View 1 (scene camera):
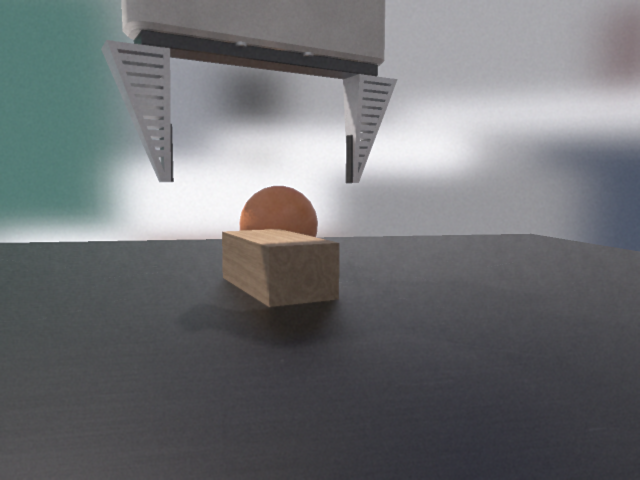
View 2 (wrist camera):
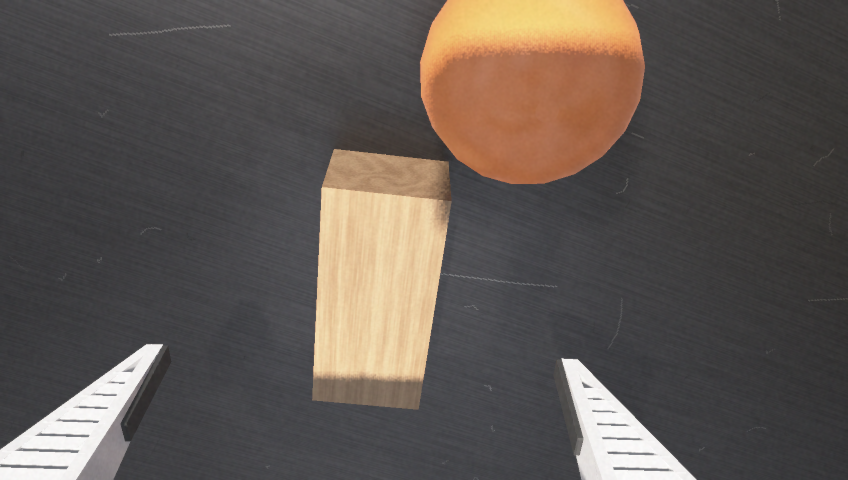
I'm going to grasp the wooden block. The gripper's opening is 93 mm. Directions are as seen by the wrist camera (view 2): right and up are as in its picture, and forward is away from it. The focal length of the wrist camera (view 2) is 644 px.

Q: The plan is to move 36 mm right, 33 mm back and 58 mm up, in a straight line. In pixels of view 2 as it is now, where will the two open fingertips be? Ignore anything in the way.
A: (290, 79) and (776, 100)

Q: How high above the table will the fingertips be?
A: 51 mm

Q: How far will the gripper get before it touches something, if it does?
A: All the way
